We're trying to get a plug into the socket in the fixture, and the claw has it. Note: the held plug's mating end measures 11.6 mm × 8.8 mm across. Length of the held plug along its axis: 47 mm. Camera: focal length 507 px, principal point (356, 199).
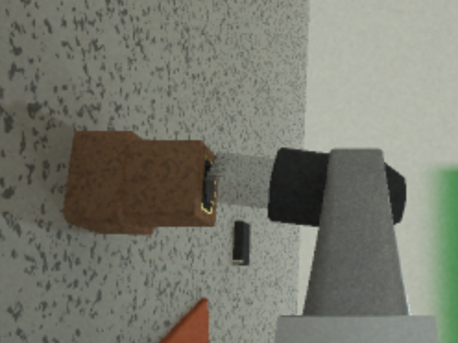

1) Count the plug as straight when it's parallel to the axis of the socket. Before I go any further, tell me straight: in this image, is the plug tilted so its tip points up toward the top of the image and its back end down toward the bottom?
Yes
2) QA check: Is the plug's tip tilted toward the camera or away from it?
The tip is tilted 3° toward the camera.
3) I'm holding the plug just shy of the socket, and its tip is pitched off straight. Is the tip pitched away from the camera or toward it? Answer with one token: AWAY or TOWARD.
TOWARD
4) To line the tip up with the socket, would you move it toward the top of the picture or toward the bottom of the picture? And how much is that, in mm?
2.3 mm down
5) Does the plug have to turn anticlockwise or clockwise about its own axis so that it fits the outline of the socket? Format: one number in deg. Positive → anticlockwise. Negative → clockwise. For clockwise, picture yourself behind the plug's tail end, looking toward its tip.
38
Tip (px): (211, 175)
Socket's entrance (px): (207, 185)
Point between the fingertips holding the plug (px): (356, 184)
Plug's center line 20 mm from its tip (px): (294, 186)
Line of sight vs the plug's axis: 77°
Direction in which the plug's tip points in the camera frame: [-0.99, -0.12, -0.06]
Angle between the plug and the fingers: 86°
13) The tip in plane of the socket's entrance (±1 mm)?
Yes
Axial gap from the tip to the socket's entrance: 0.9 mm
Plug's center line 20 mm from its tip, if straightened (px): (294, 176)
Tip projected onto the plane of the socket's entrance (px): (207, 175)
